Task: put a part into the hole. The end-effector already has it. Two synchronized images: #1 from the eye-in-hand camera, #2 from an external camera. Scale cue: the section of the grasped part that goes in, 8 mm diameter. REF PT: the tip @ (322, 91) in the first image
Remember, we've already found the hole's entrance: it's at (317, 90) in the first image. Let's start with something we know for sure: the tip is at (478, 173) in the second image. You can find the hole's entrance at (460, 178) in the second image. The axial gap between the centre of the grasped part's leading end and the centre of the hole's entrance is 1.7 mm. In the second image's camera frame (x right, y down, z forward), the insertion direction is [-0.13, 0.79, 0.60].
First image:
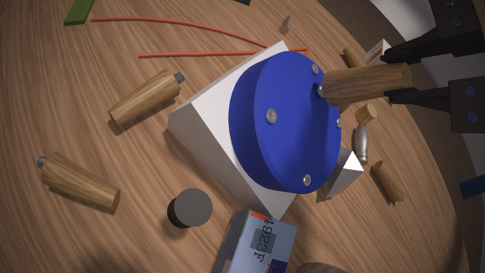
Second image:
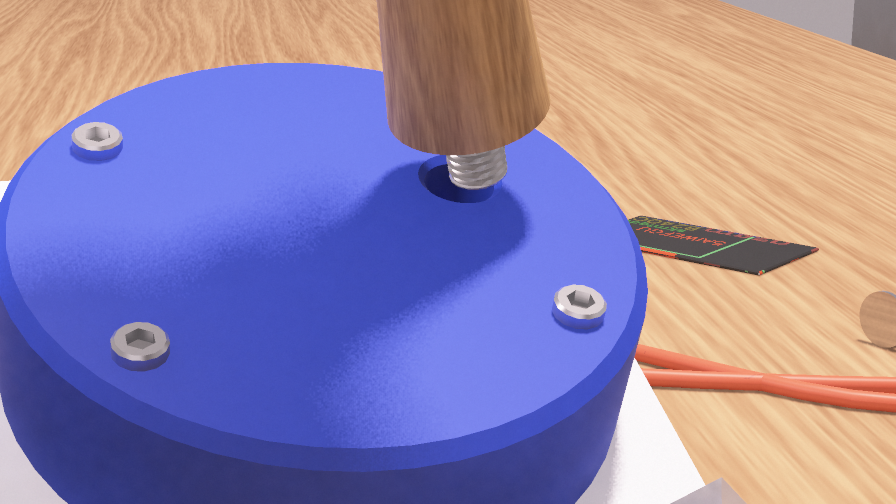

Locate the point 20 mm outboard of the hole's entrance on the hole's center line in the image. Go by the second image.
(481, 47)

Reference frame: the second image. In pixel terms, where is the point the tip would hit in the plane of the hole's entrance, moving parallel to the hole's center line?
(477, 184)

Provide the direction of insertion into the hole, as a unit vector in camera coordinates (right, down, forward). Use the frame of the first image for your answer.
[-0.61, 0.07, 0.79]

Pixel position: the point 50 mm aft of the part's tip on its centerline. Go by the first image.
(394, 78)

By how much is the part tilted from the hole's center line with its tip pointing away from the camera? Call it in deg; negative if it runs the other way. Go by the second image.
+2

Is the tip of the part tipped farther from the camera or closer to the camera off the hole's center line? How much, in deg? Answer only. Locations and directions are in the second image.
Farther, 2°

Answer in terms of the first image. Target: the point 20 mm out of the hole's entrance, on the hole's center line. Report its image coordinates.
(346, 83)

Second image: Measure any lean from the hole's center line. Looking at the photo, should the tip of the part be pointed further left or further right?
It should be pointed further left.

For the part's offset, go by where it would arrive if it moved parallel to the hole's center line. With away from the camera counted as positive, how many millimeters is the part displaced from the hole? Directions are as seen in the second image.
-0.8 mm

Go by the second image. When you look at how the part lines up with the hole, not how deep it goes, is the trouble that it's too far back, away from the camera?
No

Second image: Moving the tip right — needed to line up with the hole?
No

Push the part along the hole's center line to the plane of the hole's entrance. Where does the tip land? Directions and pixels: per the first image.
(319, 91)

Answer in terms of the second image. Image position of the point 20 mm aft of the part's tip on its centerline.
(458, 42)

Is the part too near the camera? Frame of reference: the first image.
No

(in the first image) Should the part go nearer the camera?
Yes
